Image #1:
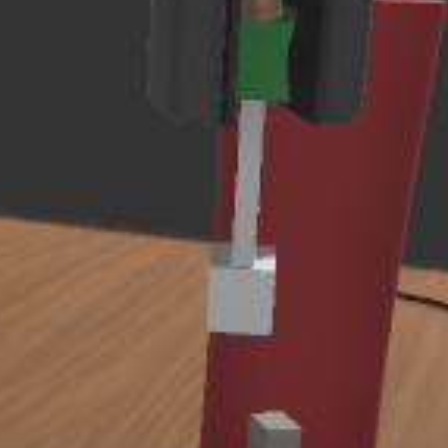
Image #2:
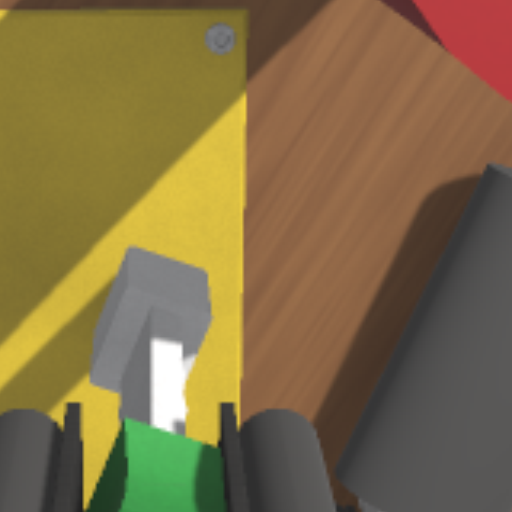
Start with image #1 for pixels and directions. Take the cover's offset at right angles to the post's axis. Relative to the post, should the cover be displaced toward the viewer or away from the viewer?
Toward the viewer
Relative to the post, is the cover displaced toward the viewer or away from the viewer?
Away from the viewer
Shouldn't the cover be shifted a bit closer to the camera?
Yes
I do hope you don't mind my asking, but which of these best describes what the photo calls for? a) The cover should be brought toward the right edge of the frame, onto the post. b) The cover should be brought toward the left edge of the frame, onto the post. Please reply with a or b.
a
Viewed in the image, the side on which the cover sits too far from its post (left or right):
Left
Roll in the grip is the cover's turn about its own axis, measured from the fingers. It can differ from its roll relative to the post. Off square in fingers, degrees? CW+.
+20°
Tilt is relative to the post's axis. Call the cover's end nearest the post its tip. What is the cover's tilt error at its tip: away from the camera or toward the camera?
The tip is off by 5° away from the camera.
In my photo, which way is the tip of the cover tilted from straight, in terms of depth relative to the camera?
Away from the camera
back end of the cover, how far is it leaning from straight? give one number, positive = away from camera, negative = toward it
-5°
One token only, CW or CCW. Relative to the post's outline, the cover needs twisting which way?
CCW
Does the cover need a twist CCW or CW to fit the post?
It needs a 20° twist CCW.
